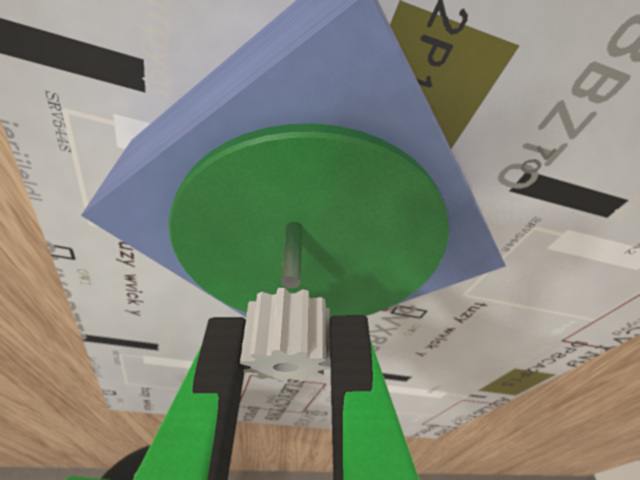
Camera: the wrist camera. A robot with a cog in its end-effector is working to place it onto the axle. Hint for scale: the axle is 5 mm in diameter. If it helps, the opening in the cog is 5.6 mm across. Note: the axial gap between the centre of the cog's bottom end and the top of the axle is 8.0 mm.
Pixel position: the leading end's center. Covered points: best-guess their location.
(288, 309)
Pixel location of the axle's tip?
(290, 282)
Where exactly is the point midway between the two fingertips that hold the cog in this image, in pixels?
(289, 325)
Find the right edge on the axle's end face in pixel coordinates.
(300, 282)
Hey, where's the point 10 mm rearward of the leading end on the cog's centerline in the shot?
(286, 348)
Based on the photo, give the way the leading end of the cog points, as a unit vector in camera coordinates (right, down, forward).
[0.00, -0.78, 0.63]
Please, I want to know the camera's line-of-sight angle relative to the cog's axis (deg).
62°
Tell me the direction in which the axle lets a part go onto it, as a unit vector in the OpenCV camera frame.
[0.00, -0.73, 0.68]
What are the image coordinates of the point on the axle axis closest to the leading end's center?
(288, 308)
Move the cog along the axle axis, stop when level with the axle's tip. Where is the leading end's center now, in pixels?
(290, 282)
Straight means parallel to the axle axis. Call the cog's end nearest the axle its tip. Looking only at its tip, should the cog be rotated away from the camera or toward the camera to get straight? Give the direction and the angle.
Away from the camera, 4°
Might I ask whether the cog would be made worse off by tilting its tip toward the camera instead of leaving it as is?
Yes
